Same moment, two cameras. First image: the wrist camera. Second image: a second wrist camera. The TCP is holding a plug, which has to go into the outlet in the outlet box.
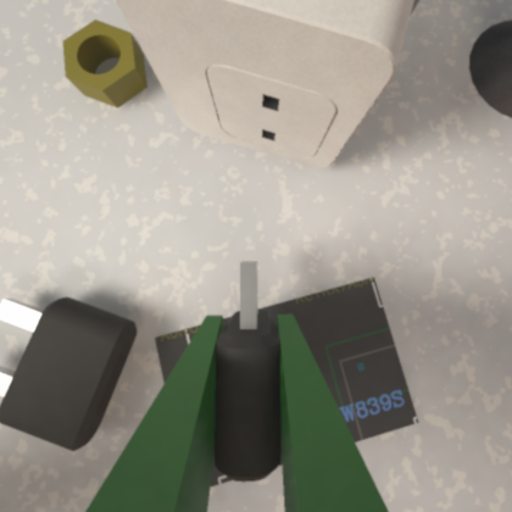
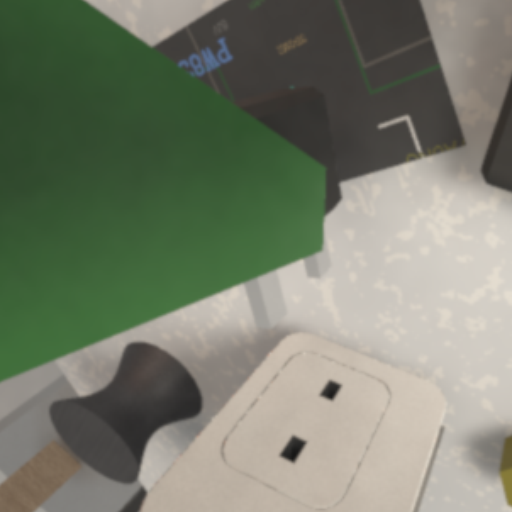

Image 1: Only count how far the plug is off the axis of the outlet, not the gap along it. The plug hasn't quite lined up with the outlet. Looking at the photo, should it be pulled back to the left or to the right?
It should be pulled back to the left.
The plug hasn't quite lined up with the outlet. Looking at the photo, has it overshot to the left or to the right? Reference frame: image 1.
It has overshot to the right.
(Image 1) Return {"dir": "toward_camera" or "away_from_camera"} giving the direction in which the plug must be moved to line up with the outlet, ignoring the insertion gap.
{"dir": "away_from_camera"}
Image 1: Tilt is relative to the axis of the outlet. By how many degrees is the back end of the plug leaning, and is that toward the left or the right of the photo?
17°, toward the right.
